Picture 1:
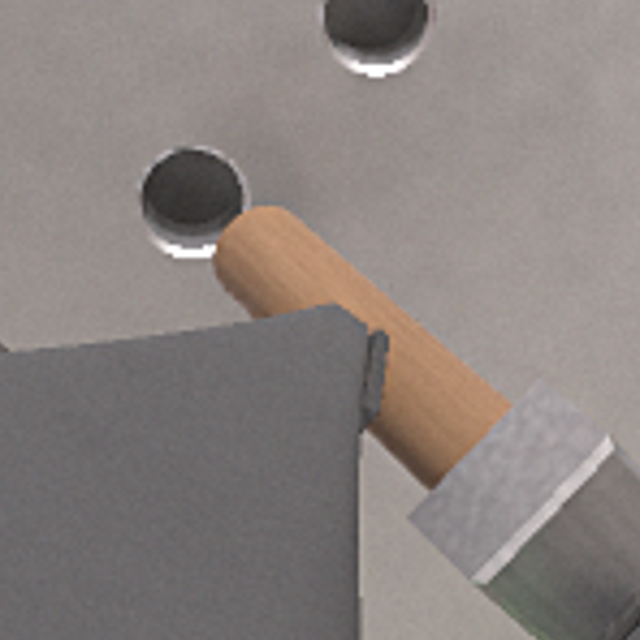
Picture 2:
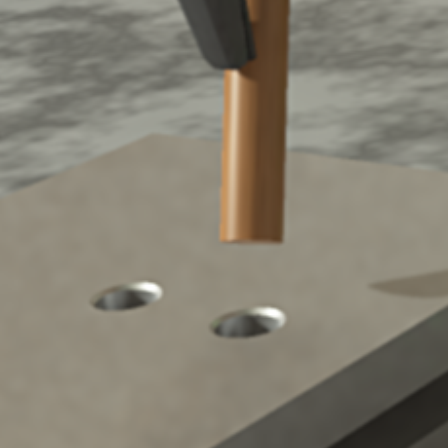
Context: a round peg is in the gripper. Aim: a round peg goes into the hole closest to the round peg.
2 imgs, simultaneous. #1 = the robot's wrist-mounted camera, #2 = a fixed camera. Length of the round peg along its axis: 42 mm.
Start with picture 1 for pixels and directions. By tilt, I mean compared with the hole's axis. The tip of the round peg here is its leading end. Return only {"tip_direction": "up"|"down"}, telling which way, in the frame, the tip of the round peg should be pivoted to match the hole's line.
{"tip_direction": "down"}

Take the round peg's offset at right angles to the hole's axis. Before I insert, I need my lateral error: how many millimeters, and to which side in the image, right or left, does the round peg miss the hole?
4.5 mm, right

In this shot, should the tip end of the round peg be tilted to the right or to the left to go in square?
It should be tilted to the right.

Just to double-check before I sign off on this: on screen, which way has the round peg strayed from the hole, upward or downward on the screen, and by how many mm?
Downward, 1.8 mm

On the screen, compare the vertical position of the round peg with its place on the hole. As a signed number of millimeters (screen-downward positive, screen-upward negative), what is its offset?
+1.8 mm

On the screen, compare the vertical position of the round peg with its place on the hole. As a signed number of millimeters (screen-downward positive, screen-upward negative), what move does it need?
-1.8 mm
